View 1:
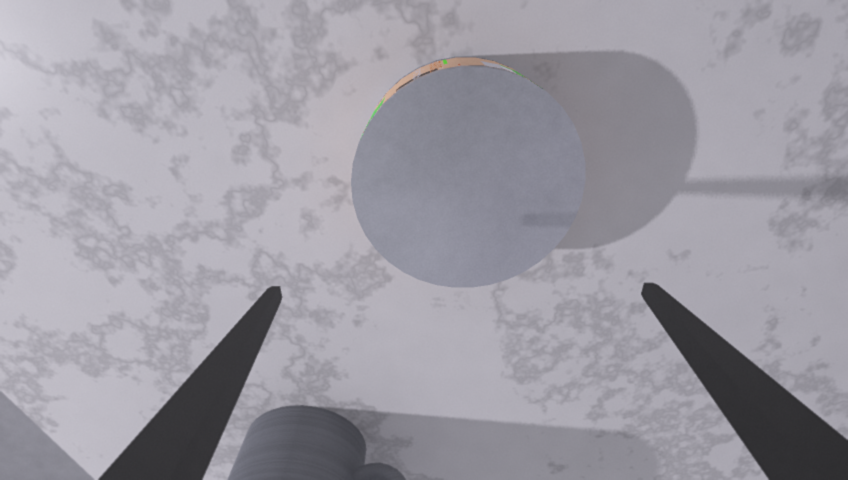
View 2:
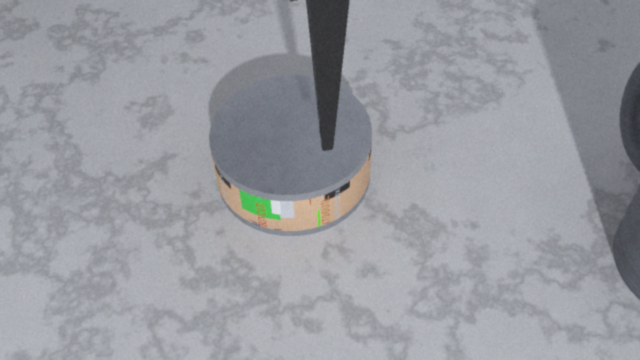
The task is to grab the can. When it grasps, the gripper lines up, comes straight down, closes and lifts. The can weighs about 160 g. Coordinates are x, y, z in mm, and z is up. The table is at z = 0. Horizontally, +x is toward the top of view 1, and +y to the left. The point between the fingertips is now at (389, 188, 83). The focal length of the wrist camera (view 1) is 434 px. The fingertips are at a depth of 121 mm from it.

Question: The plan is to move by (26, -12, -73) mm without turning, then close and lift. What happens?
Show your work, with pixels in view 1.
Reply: Open fingertips: (353, 133) and (605, 130)
Their height above the table: 9 mm
Way in: clear.
The fingers overlap it by 26 mm from their tips.
Width at the pads: 79 mm
Once gripped, the pads press on it about 20° from head-on.
Weight: about 160 g
Center of mass: (463, 175), 15 mm horizontally from the middle of where it's gripped
The pads can hold that.
Answer: It's held firmly, and lifts cleanly.

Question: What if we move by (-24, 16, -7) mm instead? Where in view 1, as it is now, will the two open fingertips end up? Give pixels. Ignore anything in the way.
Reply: (249, 341) and (565, 338)

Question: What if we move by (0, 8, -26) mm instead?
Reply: (280, 247) and (584, 243)
